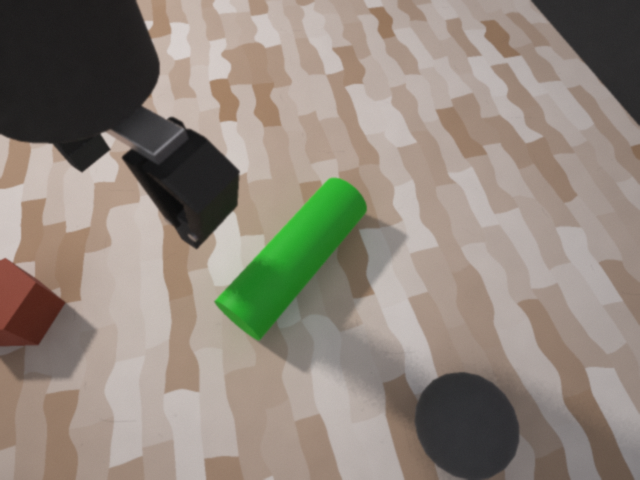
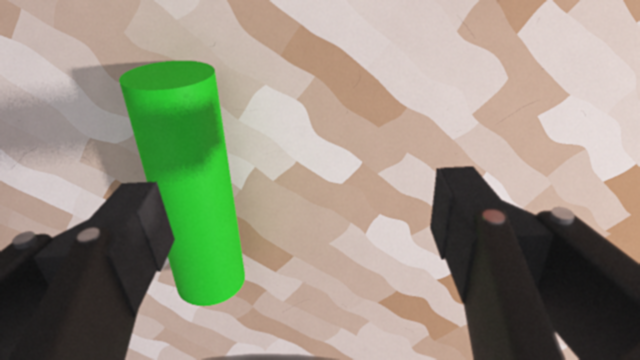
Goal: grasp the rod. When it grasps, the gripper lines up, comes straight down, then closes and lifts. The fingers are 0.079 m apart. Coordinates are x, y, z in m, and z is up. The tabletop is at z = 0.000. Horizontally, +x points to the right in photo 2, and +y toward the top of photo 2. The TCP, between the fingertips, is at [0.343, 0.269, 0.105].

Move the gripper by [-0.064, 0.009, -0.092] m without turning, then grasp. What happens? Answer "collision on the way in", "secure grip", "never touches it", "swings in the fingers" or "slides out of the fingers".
secure grip

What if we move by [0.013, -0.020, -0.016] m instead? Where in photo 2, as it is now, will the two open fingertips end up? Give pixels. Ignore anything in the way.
[227, 228] and [449, 218]

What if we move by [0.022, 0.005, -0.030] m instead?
[252, 147] and [478, 136]

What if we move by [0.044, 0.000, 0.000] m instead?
[315, 211] and [583, 198]

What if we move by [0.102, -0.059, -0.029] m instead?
[449, 280] and [635, 272]

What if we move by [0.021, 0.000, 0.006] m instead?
[234, 223] and [512, 210]

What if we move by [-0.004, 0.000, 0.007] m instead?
[146, 226] and [425, 214]

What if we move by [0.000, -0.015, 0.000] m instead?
[175, 248] and [425, 237]
